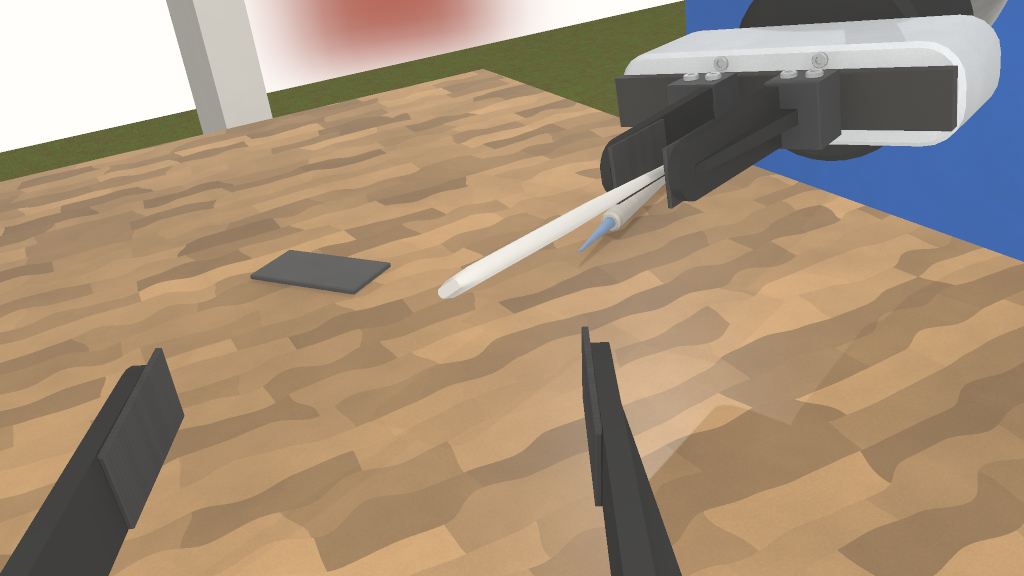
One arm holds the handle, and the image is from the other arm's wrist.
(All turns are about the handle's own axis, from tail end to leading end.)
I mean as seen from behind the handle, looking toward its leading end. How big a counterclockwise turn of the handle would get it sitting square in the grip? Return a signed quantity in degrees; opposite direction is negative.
30

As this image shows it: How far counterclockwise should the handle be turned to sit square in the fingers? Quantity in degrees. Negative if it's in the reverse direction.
-30

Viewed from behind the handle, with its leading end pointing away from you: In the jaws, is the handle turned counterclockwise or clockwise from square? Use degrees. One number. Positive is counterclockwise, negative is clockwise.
-30

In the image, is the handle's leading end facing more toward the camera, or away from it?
Toward
